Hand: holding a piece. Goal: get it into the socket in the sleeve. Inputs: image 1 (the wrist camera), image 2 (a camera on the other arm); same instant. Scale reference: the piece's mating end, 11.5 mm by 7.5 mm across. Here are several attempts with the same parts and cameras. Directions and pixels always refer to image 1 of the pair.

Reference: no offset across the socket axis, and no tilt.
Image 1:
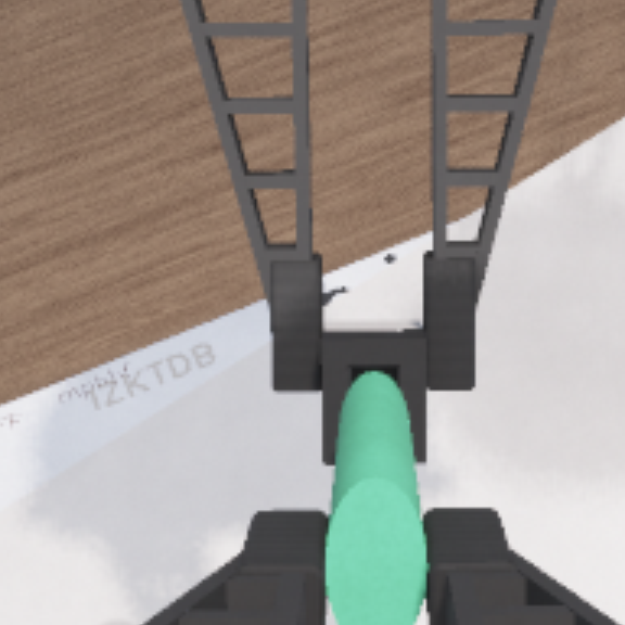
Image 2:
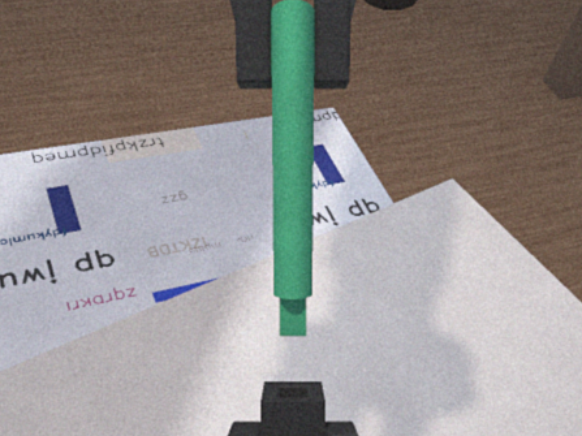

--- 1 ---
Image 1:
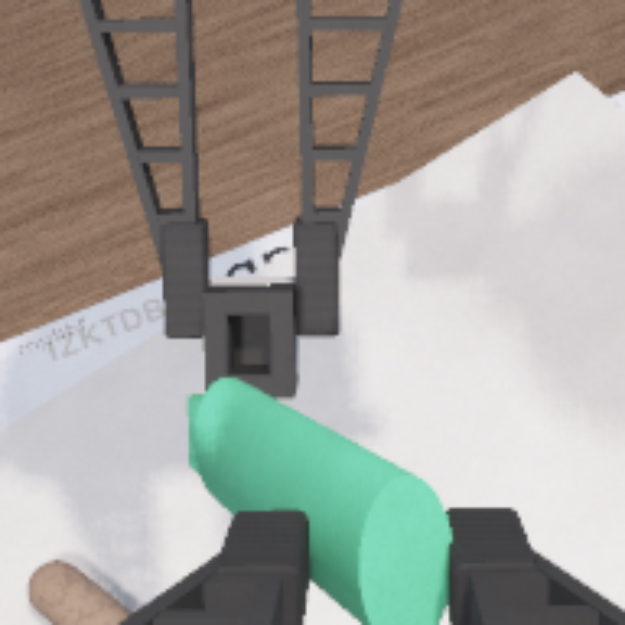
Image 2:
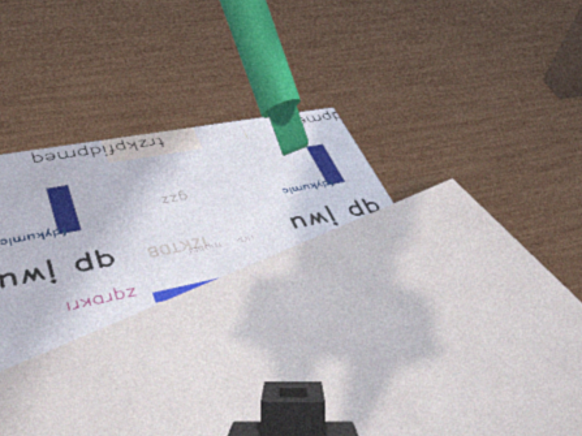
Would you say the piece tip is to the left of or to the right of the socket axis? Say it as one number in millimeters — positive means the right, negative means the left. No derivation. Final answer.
-0.7
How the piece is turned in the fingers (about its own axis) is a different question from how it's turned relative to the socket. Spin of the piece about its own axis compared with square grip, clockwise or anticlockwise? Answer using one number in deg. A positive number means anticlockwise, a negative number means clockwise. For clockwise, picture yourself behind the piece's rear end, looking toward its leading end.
0
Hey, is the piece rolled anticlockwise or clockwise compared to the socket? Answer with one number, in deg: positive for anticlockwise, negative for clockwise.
0

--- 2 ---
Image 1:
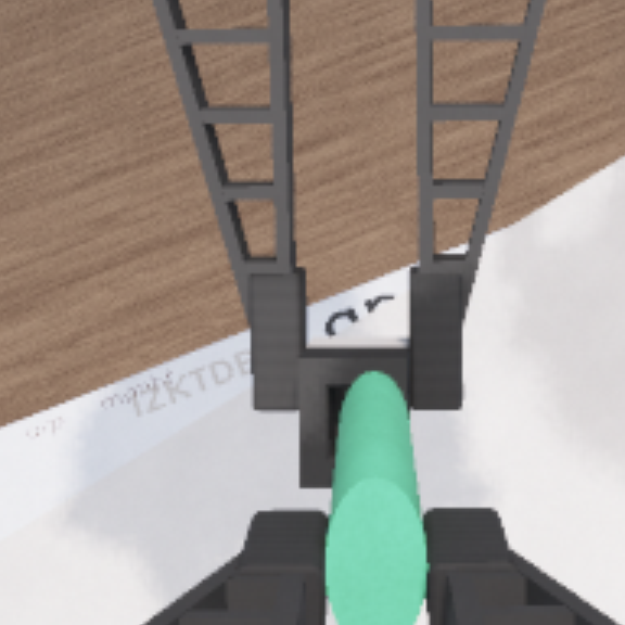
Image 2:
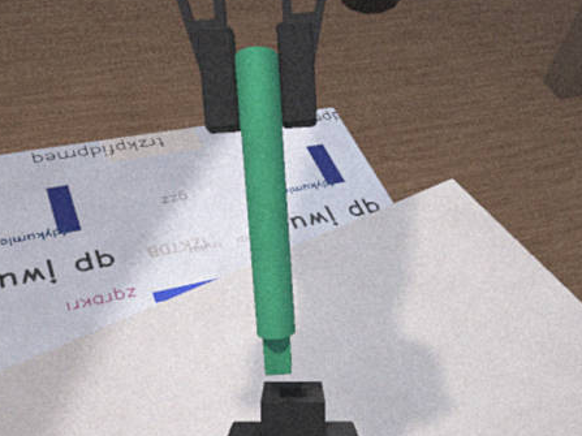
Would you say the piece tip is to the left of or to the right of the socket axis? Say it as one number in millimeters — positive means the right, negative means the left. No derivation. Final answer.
4.0
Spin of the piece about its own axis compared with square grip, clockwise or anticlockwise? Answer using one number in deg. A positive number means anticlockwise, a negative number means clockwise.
0
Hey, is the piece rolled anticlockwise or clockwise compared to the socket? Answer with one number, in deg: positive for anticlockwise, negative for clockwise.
0

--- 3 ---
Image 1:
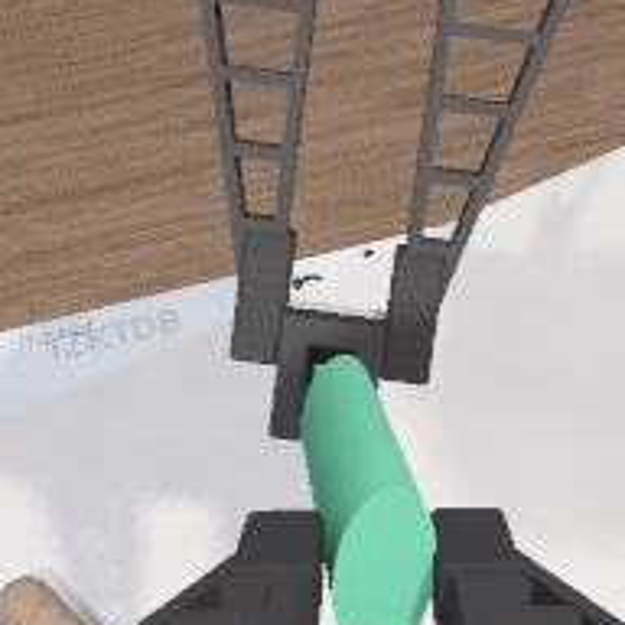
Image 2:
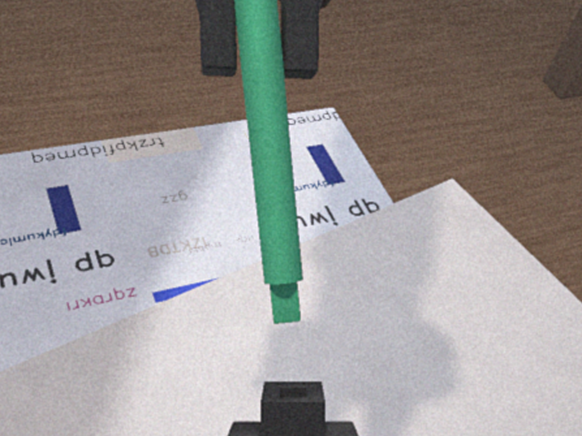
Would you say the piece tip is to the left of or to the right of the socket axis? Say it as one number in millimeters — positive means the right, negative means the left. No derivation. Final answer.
1.6
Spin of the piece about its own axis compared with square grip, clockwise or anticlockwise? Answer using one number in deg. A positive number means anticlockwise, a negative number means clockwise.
-9
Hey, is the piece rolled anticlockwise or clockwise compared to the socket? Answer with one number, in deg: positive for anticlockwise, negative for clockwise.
-1

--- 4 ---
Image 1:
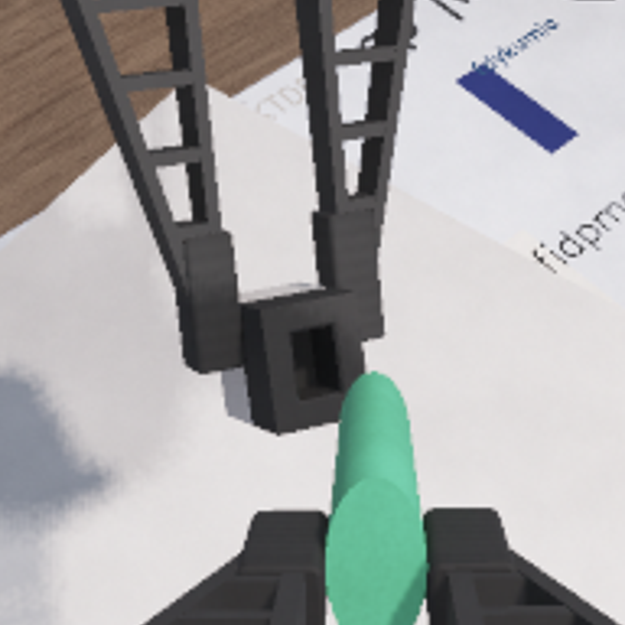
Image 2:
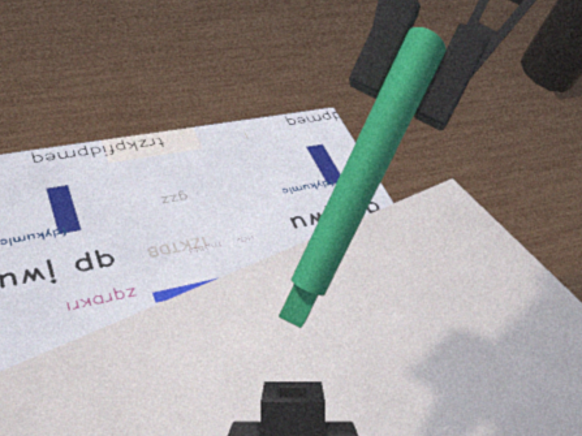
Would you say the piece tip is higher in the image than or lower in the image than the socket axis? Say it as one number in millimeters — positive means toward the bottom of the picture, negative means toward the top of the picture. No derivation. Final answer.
6.4
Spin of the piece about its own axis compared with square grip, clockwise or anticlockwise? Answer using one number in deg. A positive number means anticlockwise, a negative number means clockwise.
0
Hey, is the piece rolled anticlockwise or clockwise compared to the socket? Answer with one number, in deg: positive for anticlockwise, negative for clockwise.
-7
